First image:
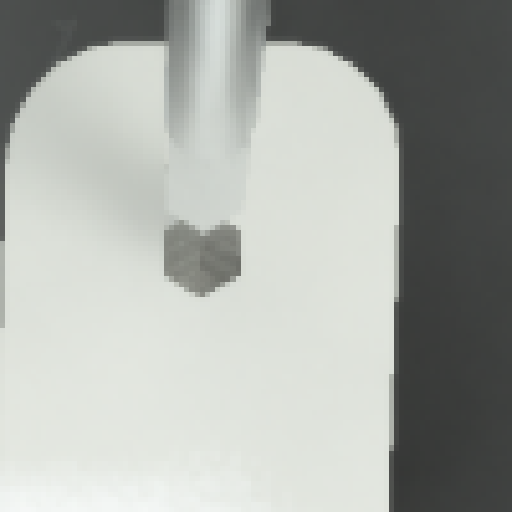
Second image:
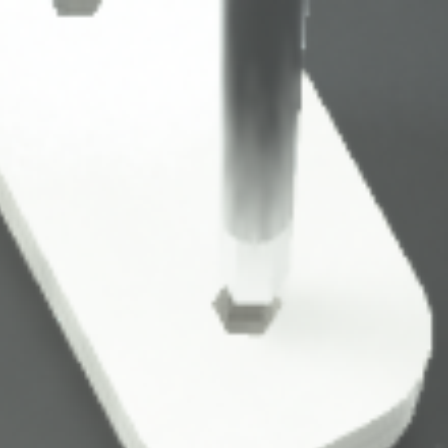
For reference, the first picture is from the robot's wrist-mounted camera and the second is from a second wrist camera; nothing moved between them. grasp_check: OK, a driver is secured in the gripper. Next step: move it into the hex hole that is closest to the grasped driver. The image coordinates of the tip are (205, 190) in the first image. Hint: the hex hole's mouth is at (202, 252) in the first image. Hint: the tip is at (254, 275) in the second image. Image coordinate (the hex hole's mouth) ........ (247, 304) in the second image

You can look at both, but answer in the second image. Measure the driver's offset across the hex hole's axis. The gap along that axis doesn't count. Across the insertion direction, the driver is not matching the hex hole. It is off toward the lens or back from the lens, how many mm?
Toward the lens, 1 mm.

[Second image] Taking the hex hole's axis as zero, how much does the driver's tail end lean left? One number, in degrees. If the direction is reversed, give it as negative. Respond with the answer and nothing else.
1

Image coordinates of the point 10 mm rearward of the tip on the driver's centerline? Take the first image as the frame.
(210, 111)

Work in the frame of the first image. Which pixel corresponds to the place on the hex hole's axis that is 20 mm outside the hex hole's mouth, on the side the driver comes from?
(211, 89)

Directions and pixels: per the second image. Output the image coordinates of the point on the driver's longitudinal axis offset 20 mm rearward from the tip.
(258, 130)

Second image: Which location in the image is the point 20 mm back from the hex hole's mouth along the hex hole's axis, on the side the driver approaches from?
(255, 175)

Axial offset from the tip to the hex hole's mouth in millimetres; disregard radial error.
6 mm

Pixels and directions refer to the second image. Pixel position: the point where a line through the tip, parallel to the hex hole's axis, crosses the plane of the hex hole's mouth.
(251, 313)

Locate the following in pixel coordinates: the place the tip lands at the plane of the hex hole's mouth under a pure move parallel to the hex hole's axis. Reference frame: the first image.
(202, 239)
